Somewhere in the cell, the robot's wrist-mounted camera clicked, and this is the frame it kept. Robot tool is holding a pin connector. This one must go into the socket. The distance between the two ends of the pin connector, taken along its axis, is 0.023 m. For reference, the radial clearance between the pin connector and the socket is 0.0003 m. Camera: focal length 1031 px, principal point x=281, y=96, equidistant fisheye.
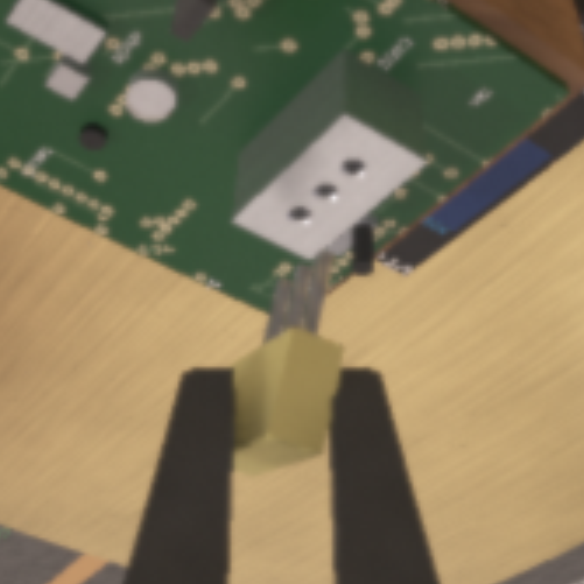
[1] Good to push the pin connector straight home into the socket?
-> No. Swing the pin connector's rear end 10° right and 13° to the near side, pivoting on its tip. Turn it 8° clockwise, as seen from its rear end. Move the pin connector 0.0022 m right and 0.0034 m to the near side. Then guide it straight in.
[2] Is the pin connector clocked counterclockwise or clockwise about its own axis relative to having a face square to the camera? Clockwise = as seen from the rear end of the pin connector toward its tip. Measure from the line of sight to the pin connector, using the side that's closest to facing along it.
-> Clockwise
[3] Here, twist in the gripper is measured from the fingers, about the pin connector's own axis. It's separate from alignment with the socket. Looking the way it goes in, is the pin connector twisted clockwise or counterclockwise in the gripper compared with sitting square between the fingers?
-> It's twisted clockwise in the gripper.
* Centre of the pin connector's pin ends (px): x=304, y=269
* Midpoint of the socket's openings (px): x=326, y=192
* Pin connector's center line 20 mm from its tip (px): x=266, y=435
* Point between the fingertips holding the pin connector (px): x=281, y=384
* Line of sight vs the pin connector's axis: 65°
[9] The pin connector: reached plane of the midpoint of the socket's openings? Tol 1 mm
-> No
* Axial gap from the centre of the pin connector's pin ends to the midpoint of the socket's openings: 0.0087 m
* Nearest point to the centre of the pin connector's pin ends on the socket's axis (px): x=325, y=250
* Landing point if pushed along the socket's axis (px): x=306, y=211
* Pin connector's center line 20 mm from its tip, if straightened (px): x=298, y=422
